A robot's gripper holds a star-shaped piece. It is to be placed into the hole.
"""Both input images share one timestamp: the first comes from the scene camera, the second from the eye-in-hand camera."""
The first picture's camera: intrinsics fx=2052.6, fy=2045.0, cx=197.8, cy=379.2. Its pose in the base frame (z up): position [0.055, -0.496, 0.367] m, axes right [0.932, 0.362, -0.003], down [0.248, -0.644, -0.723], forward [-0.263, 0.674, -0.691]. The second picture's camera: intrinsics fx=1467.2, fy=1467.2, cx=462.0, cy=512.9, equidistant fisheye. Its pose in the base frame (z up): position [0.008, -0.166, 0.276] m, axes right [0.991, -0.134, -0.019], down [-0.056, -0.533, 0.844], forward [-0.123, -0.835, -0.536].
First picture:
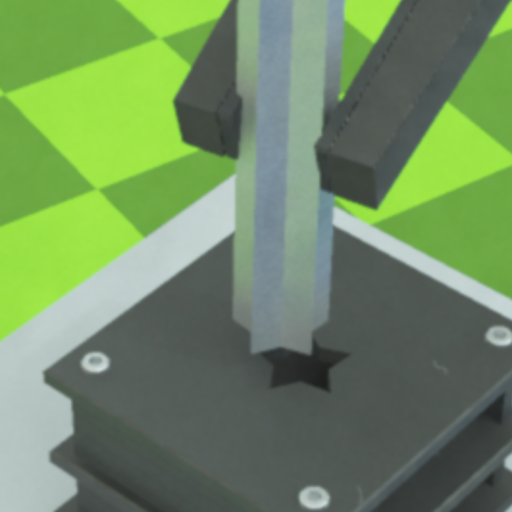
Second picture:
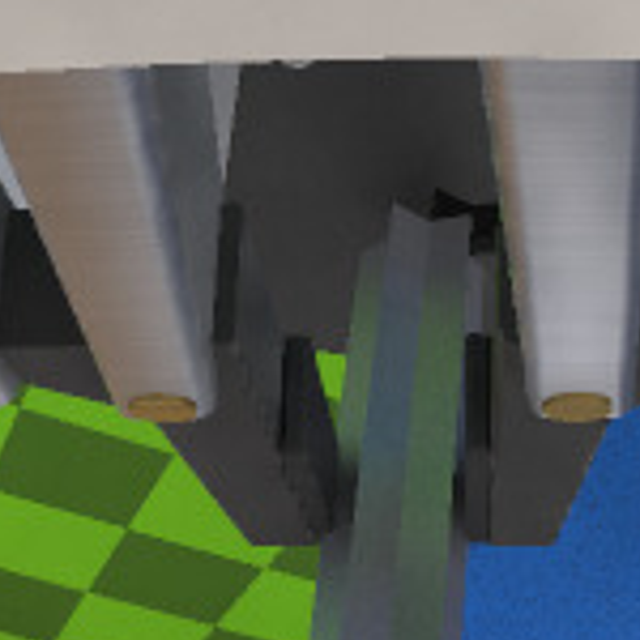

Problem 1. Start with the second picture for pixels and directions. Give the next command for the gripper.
Tilt the star-shaped piece's rear end 2° to the right and 4° away from the viewer, pivoting on its tip. Turn it 4° clockwise, as seen from its rear end. Move the star-shaped piece 4 mm to the right and 1 mm away from the viewer. Then slide it straight in.
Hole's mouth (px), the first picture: [301, 361]
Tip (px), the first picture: [280, 329]
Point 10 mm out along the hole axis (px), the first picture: [304, 311]
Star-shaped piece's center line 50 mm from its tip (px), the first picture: [291, 28]
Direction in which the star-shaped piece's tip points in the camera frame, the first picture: [0.00, 0.77, 0.63]
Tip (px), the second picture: [425, 247]
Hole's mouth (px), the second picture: [463, 230]
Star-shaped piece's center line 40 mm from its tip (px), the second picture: [396, 540]
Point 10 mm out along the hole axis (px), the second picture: [461, 296]
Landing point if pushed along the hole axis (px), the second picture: [426, 223]
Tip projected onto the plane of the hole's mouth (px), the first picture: [280, 348]
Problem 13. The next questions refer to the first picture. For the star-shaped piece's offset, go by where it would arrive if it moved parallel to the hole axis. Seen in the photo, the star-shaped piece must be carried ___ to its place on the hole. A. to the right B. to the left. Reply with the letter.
A
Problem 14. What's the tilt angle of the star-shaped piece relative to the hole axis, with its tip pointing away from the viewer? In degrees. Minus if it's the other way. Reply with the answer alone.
-4
